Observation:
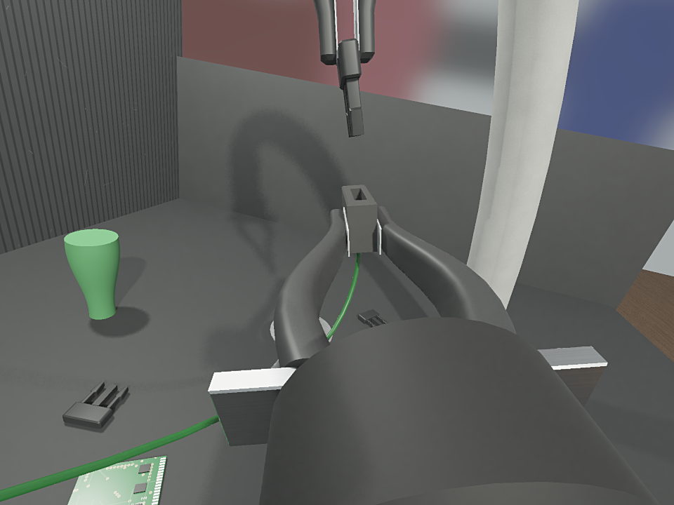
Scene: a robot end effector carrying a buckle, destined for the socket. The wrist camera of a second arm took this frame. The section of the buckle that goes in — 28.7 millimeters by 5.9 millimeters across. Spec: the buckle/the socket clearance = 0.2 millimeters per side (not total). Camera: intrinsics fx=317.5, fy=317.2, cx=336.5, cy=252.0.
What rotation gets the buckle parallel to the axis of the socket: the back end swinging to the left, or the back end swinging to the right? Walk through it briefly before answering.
Leading end at [356, 135]
30 mm back along its center line: [348, 71]
If it were straight, that would be at [354, 69]
The difference has a component of 5.8 px to the left
At about 2.08 px/mm, that's 5.8 / 2.08 = 2.8 mm
Its back end leans asin(2.8 / 30) = 5° that way, so its leading end points to the right
So: Right
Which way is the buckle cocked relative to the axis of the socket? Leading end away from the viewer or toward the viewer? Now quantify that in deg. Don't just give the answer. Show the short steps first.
If it were straight, the buckle would be seen about 87° from end-on
It's seen about 91° from end-on
Its back end leans 91 - 87 = 4° away from the viewer, so its leading end points toward the viewer
So: Toward, 4°
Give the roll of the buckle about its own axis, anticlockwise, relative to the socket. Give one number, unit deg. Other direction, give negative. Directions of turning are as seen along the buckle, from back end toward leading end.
0
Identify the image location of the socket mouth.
[357, 193]
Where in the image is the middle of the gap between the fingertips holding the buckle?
[347, 61]
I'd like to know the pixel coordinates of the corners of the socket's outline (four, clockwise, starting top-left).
[350, 188], [360, 188], [367, 199], [354, 200]
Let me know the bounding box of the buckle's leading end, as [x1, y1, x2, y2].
[348, 134, 364, 137]
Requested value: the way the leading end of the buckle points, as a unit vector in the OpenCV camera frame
[0.14, 0.94, 0.32]
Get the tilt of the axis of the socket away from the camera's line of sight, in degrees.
78°
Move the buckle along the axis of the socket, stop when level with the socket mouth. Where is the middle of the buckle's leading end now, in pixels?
[357, 192]
